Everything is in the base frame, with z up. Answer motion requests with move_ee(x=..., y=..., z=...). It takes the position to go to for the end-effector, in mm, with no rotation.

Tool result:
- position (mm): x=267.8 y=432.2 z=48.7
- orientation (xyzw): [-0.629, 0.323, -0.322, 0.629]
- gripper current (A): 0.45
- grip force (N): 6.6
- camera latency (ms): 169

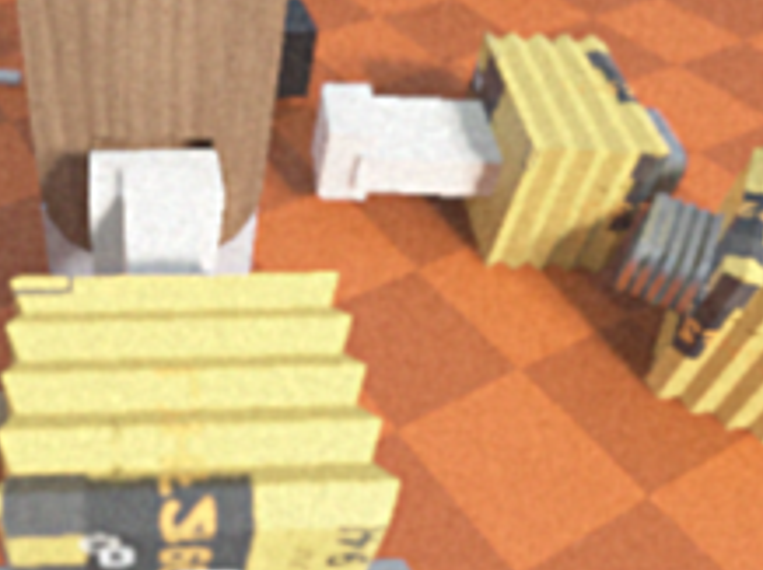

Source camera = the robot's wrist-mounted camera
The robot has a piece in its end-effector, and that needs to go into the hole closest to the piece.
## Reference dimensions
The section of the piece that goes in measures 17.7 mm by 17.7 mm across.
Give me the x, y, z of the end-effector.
x=267.8 y=432.2 z=48.7
